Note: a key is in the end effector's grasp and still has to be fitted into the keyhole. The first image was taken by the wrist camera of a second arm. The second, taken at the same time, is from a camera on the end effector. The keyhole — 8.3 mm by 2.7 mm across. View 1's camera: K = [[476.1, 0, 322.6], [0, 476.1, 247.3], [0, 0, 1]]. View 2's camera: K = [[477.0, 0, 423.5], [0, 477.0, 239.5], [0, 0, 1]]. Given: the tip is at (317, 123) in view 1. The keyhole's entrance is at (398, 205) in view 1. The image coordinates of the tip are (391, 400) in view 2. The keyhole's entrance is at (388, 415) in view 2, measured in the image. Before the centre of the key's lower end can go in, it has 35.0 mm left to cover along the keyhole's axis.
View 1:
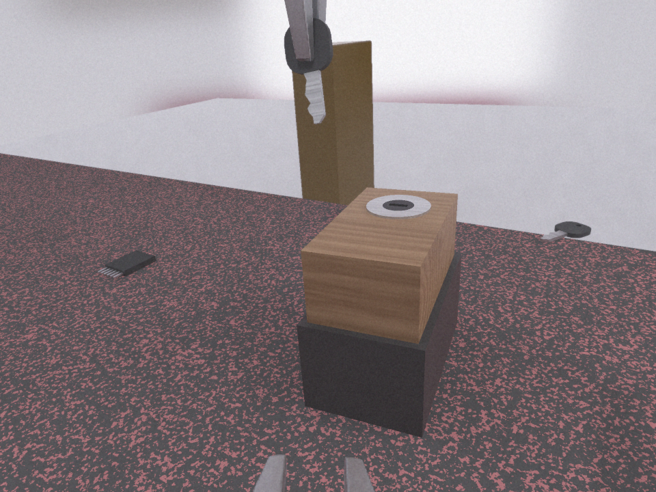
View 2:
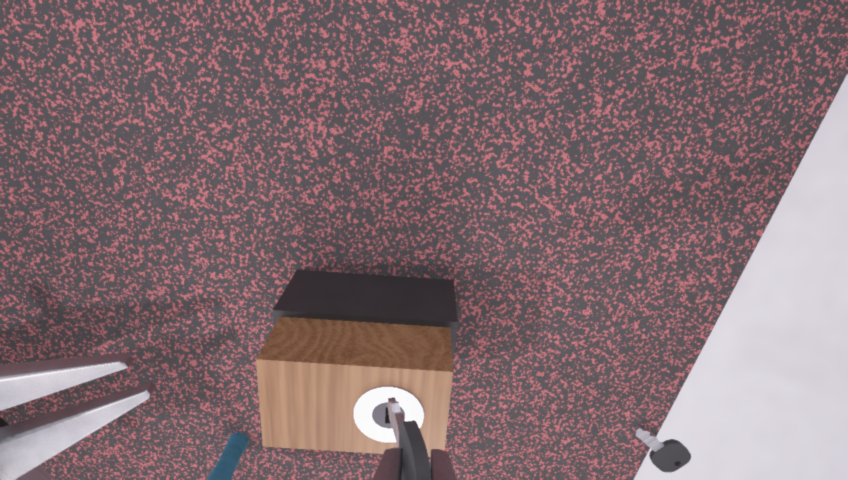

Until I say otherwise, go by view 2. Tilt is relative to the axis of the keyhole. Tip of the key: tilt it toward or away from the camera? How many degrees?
Toward, 11°
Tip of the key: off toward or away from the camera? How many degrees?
Away, 11°
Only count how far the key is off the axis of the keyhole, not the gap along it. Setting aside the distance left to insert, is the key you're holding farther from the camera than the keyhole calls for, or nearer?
Nearer
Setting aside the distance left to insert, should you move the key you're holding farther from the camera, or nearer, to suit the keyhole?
Farther
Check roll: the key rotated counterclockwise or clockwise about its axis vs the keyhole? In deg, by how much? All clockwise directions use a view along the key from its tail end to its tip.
Counterclockwise, 2°
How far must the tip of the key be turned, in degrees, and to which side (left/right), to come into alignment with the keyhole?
13 degrees, right
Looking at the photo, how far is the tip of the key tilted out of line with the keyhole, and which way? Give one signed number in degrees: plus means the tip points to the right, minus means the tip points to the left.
-13°
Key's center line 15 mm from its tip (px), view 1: (313, 89)
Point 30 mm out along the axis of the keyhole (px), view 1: (398, 137)
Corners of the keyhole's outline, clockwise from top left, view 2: (385, 407), (392, 407), (391, 423), (384, 423)
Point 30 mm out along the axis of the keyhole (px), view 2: (381, 476)
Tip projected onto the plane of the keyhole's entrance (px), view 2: (398, 337)
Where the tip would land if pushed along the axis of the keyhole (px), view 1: (322, 197)
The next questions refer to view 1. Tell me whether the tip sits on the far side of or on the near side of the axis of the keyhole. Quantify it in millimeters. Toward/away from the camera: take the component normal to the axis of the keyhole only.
Far side, 15 mm
